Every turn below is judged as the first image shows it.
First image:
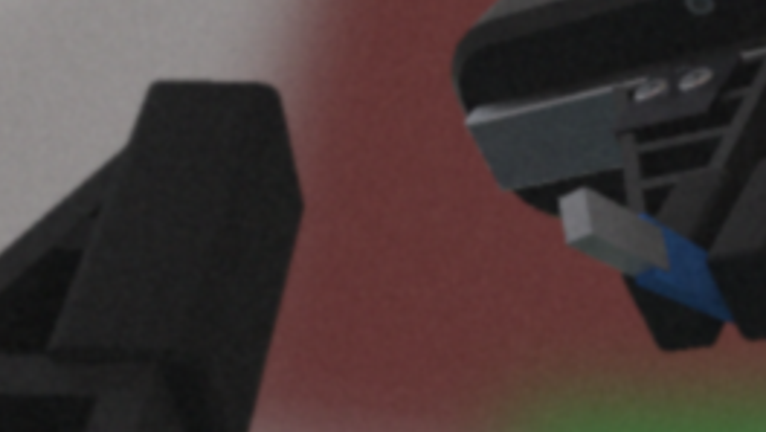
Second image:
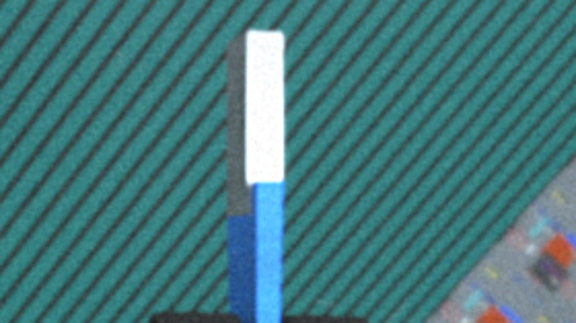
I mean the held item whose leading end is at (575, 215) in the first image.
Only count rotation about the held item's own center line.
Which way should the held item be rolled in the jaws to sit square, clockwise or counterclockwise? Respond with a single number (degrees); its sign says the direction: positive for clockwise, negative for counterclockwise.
+13
